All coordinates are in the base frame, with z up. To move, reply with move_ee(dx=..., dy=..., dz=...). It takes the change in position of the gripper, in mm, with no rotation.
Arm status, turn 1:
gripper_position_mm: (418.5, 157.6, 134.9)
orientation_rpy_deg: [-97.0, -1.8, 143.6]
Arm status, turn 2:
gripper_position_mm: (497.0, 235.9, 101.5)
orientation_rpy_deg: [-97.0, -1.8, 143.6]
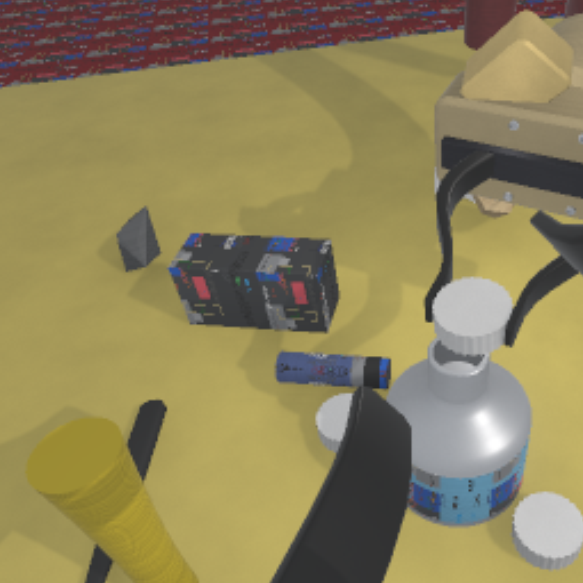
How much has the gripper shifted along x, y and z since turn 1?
(78.5, 78.3, -33.4)
